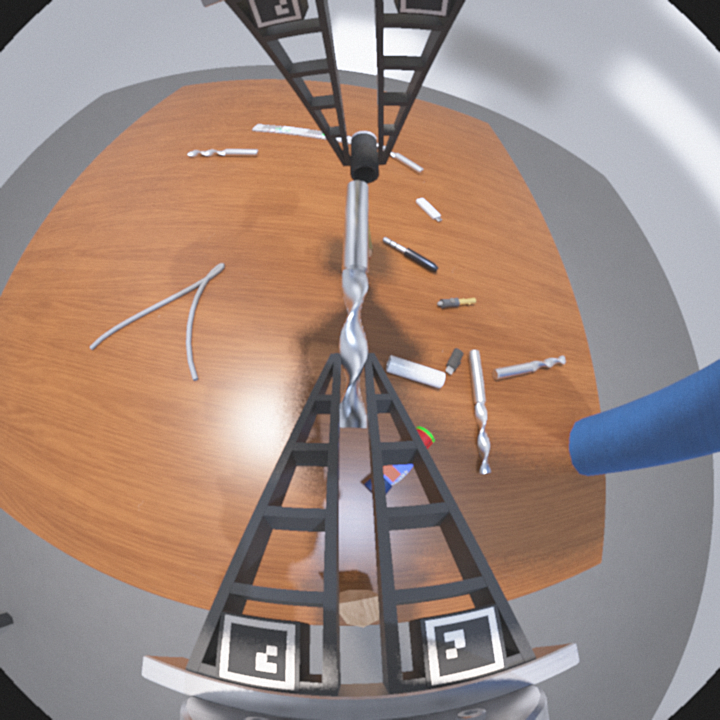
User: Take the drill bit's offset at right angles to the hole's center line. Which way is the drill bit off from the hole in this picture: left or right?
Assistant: left
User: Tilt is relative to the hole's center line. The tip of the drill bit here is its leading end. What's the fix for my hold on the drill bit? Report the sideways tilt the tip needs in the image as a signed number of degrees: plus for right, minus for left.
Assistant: -2°
